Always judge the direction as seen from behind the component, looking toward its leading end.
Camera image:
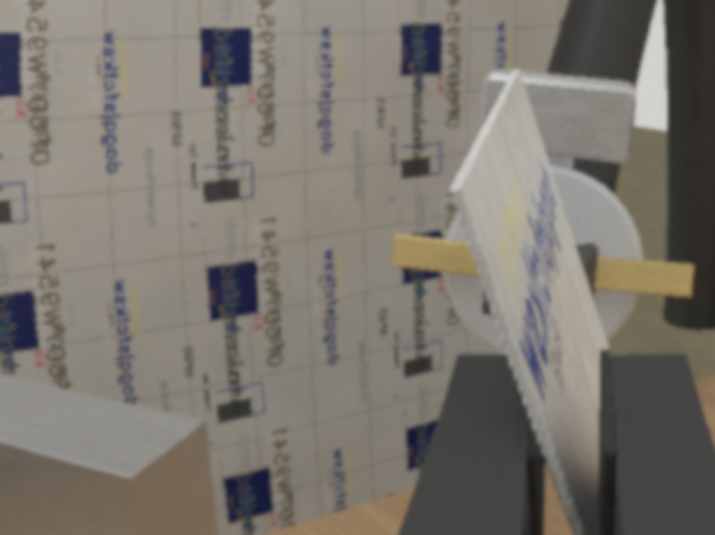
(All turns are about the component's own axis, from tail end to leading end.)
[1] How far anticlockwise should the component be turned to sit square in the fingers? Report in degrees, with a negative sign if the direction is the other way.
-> -17
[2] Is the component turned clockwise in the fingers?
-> No
